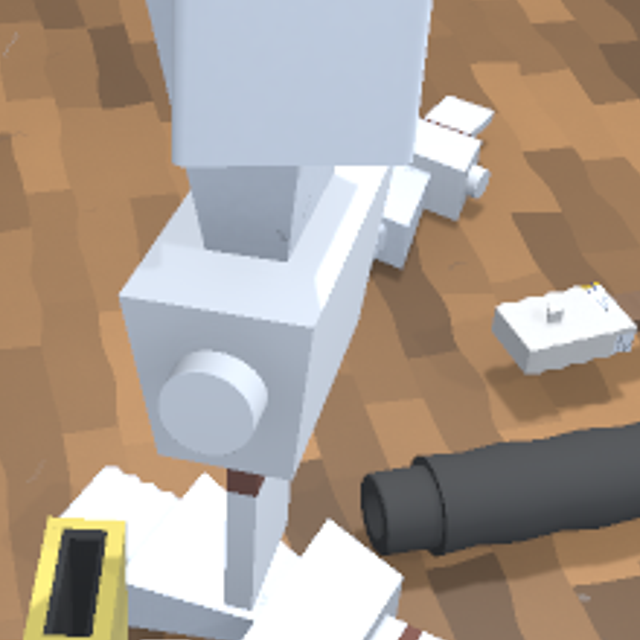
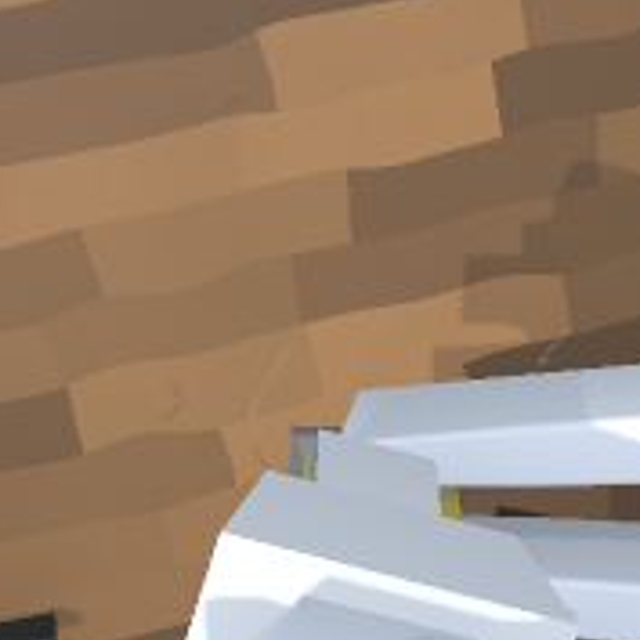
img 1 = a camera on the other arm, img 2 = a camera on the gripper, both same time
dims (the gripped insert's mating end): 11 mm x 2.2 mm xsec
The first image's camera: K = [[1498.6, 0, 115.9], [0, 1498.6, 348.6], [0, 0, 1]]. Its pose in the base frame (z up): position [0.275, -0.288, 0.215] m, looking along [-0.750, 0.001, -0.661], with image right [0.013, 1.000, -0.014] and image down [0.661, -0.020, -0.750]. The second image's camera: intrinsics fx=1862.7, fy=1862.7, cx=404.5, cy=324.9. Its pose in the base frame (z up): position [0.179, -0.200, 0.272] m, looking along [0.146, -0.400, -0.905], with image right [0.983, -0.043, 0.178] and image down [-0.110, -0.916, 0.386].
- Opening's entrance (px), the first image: (76, 580)
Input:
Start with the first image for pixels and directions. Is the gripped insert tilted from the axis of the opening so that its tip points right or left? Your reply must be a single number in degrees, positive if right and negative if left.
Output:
0
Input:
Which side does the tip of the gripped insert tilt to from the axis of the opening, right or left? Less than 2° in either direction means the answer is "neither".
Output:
neither
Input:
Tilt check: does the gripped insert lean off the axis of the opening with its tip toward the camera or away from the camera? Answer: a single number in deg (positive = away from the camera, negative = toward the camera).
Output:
0
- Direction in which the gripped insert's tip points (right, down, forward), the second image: [-0.03, -0.40, 0.92]
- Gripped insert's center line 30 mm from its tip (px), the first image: (271, 221)
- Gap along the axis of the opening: 1.3 mm
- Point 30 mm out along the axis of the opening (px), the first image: (63, 242)
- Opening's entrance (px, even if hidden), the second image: (380, 581)
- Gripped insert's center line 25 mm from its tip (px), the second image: (377, 603)
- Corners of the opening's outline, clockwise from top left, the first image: (69, 533), (100, 534), (84, 631), (51, 630)
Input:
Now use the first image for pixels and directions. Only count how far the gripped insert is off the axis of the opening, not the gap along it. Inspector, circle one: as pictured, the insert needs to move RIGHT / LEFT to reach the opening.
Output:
Left
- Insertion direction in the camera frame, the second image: [-0.03, -0.40, 0.92]
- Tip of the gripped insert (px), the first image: (256, 564)
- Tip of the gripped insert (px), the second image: (374, 454)
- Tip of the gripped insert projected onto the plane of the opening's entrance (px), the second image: (373, 447)
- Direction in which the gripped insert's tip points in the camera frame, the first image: [0.02, 0.84, 0.54]
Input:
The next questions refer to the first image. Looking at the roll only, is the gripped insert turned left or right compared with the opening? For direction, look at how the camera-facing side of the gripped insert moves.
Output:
Left
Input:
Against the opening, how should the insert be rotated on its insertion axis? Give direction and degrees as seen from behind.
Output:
Anticlockwise 14°
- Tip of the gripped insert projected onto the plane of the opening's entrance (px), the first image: (256, 577)
